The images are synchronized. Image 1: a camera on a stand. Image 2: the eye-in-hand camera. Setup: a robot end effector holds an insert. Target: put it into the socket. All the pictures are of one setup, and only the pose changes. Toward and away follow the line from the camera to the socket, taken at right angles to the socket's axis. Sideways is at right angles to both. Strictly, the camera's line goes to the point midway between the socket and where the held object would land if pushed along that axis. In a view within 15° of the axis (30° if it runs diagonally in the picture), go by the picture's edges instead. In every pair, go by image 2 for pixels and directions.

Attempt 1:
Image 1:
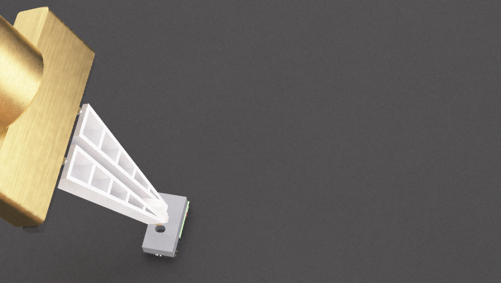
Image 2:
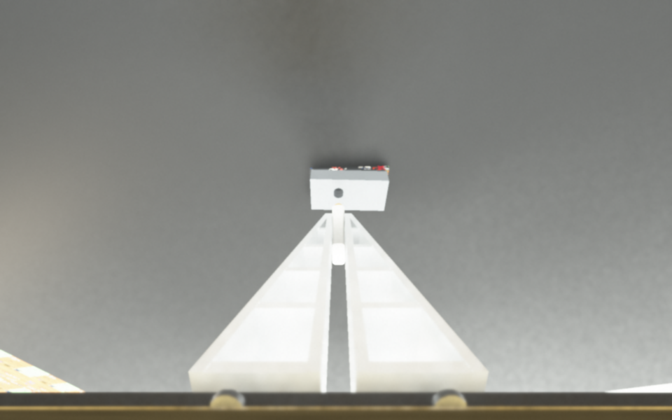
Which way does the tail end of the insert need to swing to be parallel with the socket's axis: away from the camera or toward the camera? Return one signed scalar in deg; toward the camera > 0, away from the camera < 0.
0
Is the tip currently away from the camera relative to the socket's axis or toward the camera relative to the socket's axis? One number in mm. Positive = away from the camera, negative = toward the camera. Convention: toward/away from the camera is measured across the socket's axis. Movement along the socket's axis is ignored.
0
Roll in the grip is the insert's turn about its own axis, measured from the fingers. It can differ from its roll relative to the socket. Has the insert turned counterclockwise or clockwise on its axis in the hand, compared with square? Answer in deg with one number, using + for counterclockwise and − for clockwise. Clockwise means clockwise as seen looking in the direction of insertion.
1

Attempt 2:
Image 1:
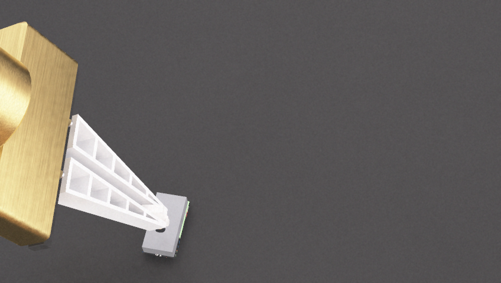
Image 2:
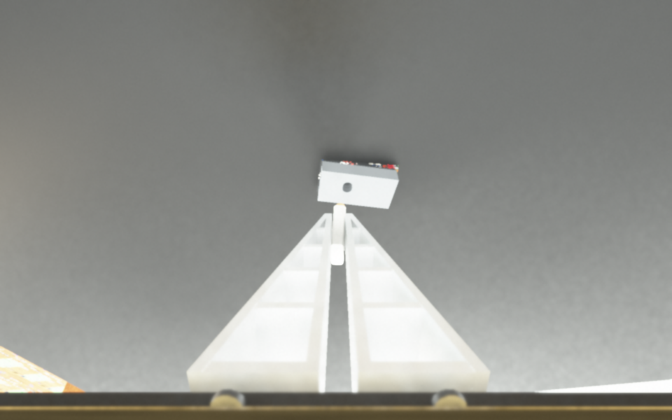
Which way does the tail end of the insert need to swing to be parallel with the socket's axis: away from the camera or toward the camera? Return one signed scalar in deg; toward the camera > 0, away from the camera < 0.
-1
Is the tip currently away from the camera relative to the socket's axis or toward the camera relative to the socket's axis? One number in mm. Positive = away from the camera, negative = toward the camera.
2
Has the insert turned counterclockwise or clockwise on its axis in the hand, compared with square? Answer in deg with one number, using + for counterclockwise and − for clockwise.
0

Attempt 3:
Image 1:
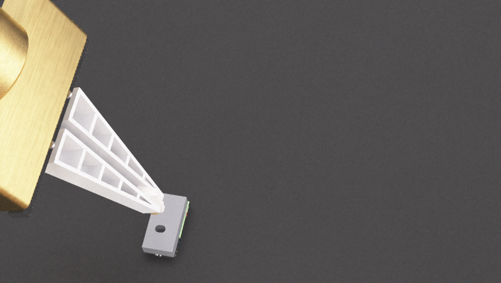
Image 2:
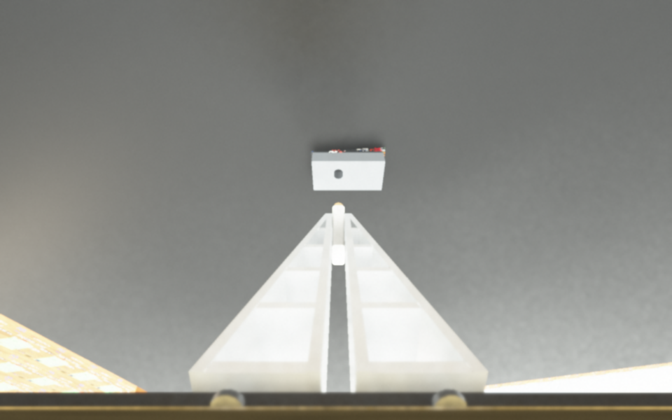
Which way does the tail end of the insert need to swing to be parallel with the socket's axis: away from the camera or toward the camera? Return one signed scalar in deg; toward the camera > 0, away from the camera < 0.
0
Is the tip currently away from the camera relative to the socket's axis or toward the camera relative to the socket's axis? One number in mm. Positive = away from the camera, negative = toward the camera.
0
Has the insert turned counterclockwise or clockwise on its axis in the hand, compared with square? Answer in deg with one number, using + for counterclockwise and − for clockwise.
0

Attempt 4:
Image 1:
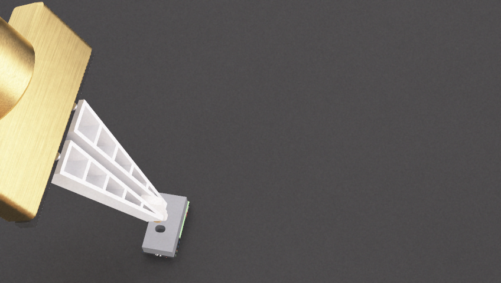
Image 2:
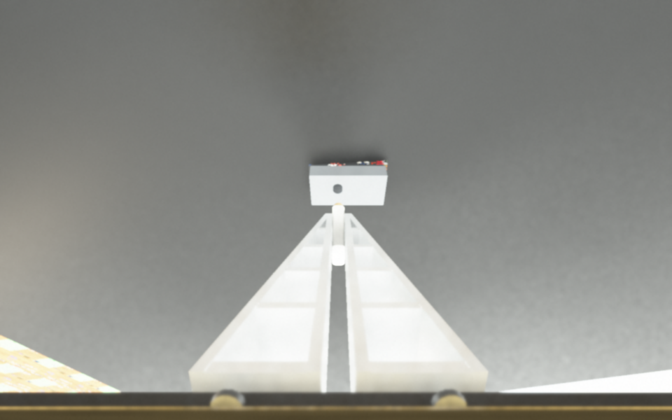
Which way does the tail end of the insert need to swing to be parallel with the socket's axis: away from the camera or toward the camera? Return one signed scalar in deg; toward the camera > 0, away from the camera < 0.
1
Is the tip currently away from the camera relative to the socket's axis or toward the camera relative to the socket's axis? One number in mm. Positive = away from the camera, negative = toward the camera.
0
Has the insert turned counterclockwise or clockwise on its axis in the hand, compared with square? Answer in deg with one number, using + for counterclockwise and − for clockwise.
0

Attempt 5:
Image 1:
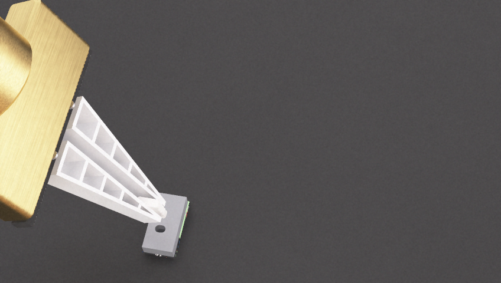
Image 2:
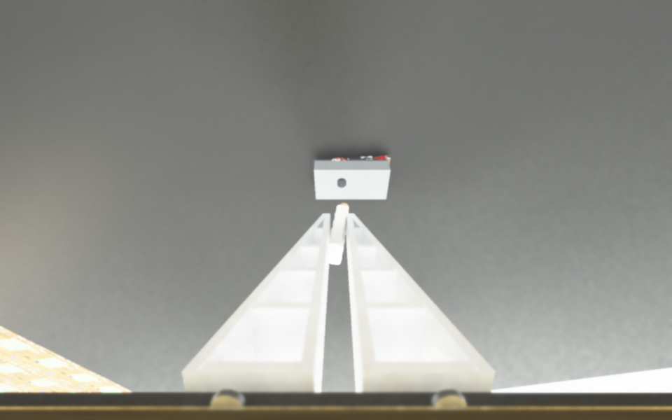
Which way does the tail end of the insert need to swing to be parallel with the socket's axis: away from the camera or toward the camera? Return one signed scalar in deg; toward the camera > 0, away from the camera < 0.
-1
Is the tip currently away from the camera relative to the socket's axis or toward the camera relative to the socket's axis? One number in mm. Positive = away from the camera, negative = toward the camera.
1
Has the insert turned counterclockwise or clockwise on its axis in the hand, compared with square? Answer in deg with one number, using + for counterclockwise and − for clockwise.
-1

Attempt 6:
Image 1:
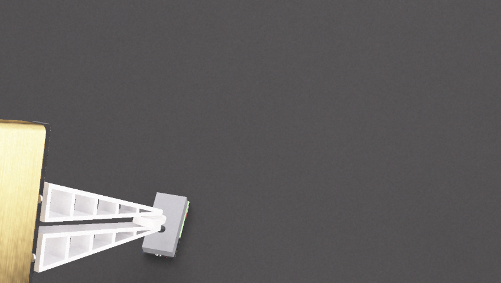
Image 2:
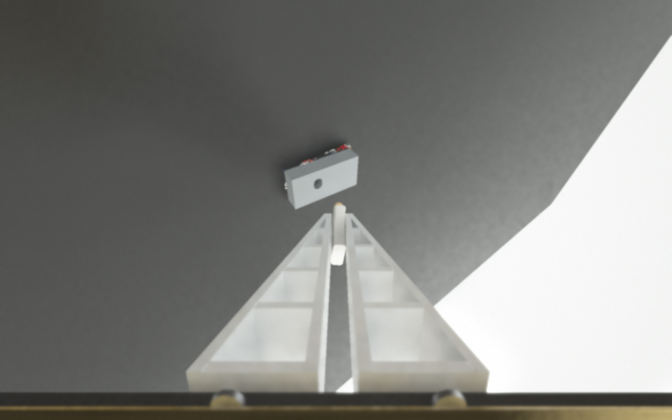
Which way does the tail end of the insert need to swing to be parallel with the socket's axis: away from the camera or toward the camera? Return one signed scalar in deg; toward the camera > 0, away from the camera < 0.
-18
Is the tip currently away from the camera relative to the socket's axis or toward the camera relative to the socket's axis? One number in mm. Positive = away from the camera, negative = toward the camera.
1
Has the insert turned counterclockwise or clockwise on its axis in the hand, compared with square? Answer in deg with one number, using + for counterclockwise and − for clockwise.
-7
